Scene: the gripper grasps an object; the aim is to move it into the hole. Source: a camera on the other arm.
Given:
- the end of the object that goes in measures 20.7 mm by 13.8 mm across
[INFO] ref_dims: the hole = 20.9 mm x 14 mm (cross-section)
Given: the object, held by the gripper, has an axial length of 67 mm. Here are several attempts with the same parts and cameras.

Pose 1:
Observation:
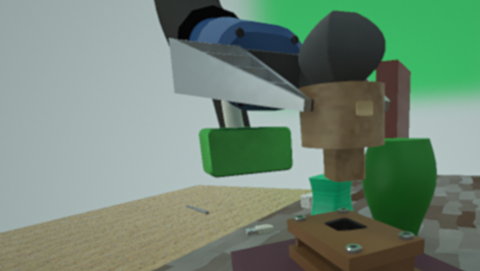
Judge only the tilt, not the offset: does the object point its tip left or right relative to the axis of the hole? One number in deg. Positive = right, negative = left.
0
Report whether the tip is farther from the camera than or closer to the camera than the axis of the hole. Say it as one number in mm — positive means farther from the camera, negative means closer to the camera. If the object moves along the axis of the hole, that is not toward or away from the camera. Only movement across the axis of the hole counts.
-6.0
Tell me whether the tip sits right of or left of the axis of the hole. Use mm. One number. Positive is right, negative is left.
0.1
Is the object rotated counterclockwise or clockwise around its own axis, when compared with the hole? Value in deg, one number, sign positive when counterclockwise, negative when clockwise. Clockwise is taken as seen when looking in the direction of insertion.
-6
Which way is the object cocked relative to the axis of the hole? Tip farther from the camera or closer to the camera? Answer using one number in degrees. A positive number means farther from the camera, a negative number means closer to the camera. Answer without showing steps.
1
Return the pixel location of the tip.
[343, 178]

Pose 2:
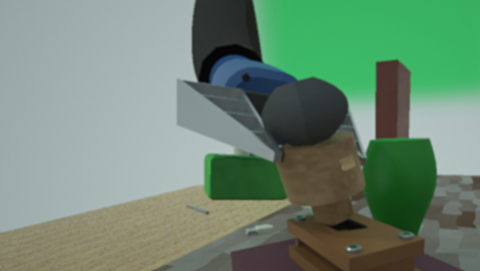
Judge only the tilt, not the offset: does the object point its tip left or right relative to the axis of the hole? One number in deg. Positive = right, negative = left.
13
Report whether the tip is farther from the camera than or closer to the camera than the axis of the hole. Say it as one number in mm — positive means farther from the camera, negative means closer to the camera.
3.1
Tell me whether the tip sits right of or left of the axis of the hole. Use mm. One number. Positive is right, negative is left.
-5.4
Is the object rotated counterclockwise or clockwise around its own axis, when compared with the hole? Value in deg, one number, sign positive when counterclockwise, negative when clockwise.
11
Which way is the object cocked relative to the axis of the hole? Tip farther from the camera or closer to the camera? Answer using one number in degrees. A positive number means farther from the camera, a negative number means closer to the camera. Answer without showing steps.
7
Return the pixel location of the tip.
[333, 217]

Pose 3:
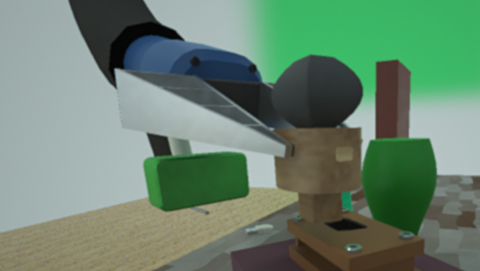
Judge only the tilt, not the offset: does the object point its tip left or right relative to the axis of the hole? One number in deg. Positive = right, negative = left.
-1
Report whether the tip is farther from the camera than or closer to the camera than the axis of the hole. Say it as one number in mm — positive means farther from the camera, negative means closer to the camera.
-13.4
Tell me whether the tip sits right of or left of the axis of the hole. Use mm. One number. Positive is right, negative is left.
-12.0
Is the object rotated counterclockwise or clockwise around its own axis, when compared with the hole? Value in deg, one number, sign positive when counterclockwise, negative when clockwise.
2
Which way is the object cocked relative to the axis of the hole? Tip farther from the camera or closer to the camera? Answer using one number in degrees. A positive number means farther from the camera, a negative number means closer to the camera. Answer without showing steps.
0
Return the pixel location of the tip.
[318, 217]

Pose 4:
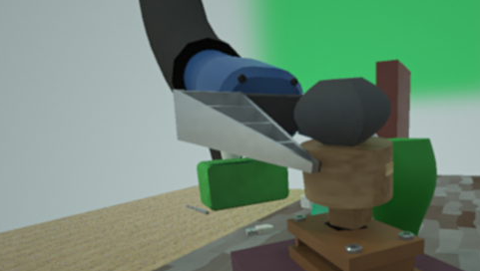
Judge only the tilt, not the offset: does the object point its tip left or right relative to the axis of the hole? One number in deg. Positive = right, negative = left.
2
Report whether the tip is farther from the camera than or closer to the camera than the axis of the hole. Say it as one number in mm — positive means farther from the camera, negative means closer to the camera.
-0.5
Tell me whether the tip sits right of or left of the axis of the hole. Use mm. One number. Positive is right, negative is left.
2.5
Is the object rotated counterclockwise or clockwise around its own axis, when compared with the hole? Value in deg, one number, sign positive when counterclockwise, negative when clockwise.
27
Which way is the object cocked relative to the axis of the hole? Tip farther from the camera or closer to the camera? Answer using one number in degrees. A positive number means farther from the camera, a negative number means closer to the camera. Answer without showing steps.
9
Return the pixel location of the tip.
[348, 222]

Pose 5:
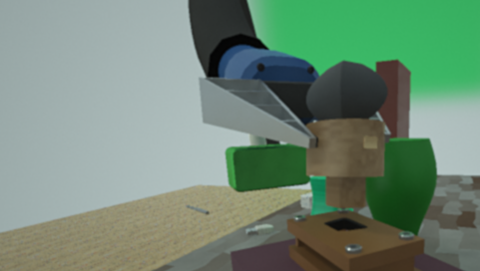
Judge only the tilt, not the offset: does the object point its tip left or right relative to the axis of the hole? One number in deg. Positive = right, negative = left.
-2
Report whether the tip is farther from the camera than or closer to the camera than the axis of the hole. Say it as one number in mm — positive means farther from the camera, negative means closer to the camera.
2.0
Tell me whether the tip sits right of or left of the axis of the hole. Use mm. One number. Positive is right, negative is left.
0.1
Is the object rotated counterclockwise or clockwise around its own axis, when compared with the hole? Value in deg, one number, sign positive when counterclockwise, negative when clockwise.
0
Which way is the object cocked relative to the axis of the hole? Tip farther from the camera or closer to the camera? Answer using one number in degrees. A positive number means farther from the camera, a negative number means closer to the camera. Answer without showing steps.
-7
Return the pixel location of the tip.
[343, 206]

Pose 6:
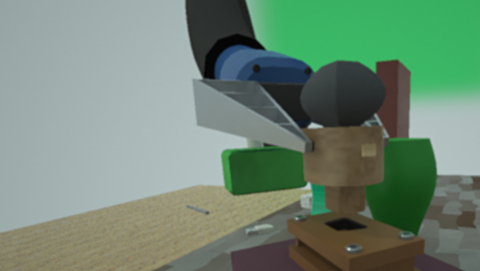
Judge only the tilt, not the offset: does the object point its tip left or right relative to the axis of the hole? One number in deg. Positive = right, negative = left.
0
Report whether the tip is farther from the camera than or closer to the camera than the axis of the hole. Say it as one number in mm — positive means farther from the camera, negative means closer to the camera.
0.0
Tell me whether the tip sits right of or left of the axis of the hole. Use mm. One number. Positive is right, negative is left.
0.0
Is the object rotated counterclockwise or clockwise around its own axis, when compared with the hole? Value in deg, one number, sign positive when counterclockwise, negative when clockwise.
0
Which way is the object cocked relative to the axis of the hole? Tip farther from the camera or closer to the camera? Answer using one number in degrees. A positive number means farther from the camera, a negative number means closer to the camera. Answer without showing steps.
0
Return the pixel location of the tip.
[343, 209]

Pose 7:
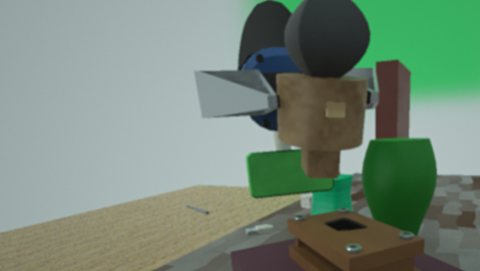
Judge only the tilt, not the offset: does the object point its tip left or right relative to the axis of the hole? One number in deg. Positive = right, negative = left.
-5
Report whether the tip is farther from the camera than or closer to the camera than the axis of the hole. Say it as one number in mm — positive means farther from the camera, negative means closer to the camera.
-10.2
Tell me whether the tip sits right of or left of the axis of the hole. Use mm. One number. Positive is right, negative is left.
-11.0
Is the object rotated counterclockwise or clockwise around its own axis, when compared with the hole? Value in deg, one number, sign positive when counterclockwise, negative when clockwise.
-14
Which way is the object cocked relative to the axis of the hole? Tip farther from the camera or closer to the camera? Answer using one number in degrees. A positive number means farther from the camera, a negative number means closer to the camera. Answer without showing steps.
10
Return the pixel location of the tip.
[319, 171]

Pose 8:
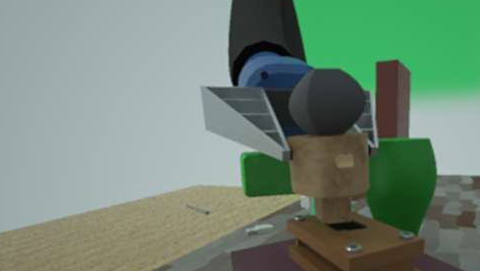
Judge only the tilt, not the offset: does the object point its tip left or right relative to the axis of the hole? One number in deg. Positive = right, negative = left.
2
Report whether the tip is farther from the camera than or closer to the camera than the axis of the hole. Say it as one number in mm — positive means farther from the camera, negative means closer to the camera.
-3.5
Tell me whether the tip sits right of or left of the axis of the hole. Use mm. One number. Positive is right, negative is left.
-5.8
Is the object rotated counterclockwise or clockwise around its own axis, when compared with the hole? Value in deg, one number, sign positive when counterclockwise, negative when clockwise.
-10
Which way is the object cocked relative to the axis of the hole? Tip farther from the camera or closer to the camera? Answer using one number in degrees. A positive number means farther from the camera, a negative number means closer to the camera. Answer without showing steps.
1
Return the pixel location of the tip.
[332, 217]
